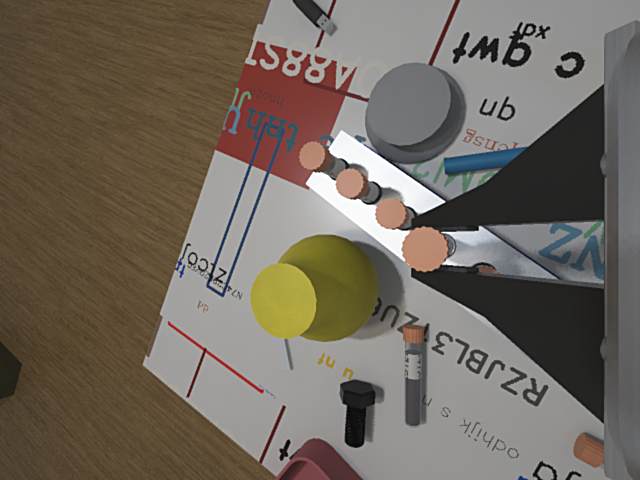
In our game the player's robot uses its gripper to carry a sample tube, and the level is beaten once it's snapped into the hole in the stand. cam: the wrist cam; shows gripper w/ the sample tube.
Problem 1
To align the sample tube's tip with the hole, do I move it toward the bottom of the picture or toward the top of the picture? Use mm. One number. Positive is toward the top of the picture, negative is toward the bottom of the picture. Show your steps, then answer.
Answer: Leading end at [441, 245], hole at [442, 246]
Gap along the axis ≈ 14.4 mm
Pushed straight in, it lands at [443, 245]
Its miss has a component of 0.5 px toward the top of the picture
Scale that way ≈ 1.76 px/mm
Offset = 0.5 / 1.76 = 0.3 mm
Answer: -0.3
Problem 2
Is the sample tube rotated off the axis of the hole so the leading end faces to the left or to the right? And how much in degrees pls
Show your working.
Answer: Leading end at [441, 245]
50 mm back along its center line: [431, 247]
If it were straight, that would be at [431, 247]
The difference has a component of 0.0 px to the right
At about 2.63 px/mm, that's 0.0 / 2.63 = 0.0 mm
Its rear end leans asin(0.0 / 50) = 0° that way
Answer: 0°
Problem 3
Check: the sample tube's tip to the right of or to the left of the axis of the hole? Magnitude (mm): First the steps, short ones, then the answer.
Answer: Leading end at [441, 245], hole at [442, 246]
Gap along the axis ≈ 14.4 mm
Pushed straight in, it lands at [443, 245]
Its miss has a component of 1.3 px to the right
Scale that way ≈ 1.86 px/mm
Offset = 1.3 / 1.86 = 0.7 mm
Answer: Right, 0.7 mm
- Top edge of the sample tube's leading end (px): [441, 235]
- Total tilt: 0°
